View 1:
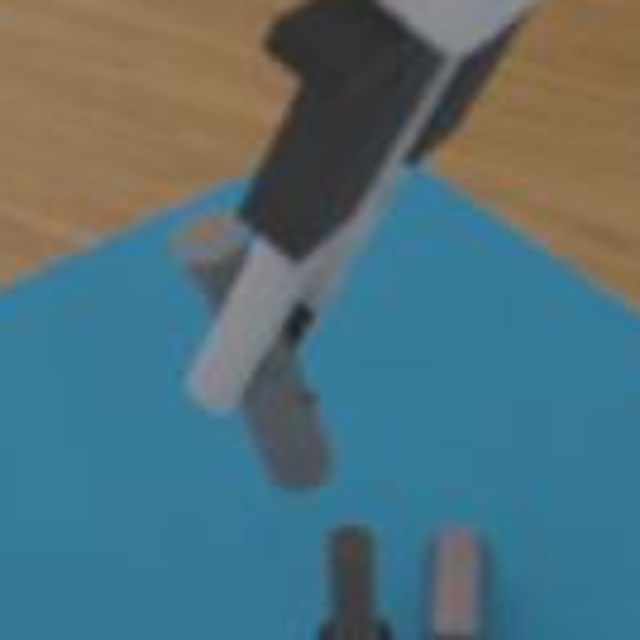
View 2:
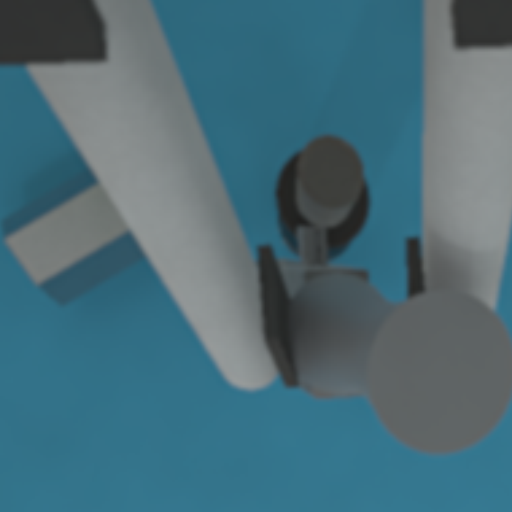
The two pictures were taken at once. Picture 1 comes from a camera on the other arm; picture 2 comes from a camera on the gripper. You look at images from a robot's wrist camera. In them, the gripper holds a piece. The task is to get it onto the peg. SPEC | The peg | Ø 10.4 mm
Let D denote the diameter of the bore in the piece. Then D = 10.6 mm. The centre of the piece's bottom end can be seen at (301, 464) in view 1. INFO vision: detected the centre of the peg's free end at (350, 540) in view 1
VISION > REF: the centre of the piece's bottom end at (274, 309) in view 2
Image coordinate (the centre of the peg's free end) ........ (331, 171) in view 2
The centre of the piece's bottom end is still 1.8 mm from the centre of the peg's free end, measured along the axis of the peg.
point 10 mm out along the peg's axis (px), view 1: (348, 508)
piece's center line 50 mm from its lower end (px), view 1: (241, 318)
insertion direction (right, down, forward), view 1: [0.04, 0.78, 0.62]
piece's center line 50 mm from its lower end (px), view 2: (366, 345)
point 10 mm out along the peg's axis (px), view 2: (334, 161)
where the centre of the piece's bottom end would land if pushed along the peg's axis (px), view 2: (274, 309)
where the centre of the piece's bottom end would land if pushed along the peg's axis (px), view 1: (301, 469)
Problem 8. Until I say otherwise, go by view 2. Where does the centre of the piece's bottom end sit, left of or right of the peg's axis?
left
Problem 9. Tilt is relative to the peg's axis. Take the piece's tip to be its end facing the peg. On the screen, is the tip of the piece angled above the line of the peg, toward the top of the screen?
Yes
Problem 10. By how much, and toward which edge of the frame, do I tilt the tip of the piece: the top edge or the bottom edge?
4° toward the bottom edge
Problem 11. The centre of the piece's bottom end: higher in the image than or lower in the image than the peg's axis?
lower
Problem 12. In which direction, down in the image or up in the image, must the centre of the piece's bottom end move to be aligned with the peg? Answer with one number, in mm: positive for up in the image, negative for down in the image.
20.4
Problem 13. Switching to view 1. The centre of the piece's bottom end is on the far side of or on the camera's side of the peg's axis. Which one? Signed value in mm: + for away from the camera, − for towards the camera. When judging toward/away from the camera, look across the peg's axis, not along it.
20.7
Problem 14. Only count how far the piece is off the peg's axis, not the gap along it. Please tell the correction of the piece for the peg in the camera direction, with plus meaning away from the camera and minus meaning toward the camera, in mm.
-20.7 mm
